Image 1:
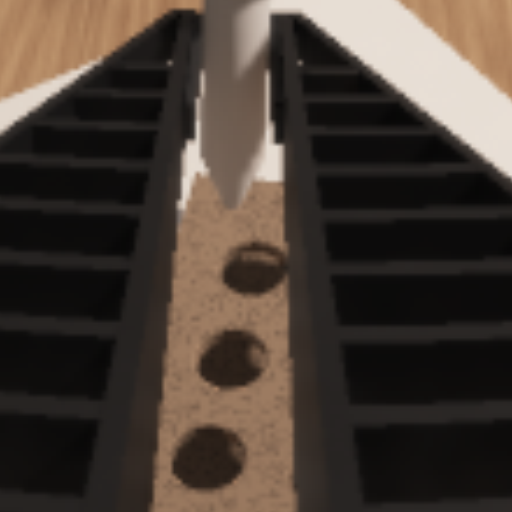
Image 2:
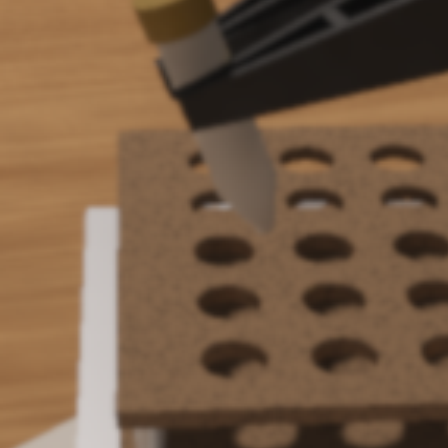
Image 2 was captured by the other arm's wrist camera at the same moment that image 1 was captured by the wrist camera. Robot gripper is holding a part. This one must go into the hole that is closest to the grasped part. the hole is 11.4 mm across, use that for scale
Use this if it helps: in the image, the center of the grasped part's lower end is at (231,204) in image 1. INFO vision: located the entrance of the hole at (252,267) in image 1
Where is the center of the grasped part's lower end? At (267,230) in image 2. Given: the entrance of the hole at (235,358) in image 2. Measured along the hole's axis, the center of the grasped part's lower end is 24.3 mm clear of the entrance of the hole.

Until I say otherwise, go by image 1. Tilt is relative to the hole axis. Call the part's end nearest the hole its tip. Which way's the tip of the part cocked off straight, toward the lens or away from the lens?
Toward
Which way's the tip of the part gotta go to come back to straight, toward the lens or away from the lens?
Away
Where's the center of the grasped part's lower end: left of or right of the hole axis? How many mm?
Left, 2 mm
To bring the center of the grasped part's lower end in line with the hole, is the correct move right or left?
Right
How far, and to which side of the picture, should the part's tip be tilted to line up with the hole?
7° to the right
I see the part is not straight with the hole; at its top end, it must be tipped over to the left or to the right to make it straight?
It must be tipped to the left.
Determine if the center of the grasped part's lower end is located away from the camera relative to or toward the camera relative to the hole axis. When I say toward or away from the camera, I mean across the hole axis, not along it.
Toward
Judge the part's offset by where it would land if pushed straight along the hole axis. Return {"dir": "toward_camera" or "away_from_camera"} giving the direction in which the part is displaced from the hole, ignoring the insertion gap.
{"dir": "toward_camera"}
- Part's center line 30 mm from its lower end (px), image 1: (236,25)
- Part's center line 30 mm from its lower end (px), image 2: (198,64)
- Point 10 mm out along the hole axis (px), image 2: (235,307)
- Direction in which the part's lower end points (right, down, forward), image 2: [0.34, 0.80, 0.49]
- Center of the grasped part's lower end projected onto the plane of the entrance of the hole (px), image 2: (265,360)
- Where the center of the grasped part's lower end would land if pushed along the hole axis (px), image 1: (242,291)
